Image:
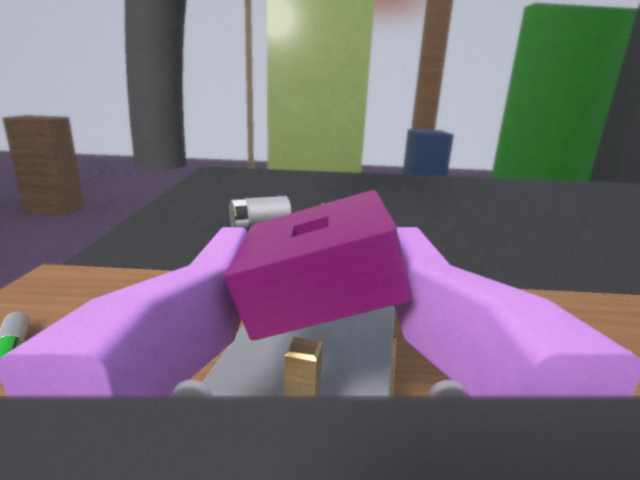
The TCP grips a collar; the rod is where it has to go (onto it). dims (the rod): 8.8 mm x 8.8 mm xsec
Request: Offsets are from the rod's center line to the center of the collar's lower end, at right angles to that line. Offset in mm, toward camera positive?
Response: -4.8 mm
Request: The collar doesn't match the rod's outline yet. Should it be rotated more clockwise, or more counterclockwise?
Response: It should be rotated more clockwise.
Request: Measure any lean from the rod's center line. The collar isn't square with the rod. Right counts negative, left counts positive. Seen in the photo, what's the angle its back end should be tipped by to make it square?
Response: -19°
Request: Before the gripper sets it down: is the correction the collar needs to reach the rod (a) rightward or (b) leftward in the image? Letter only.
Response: b
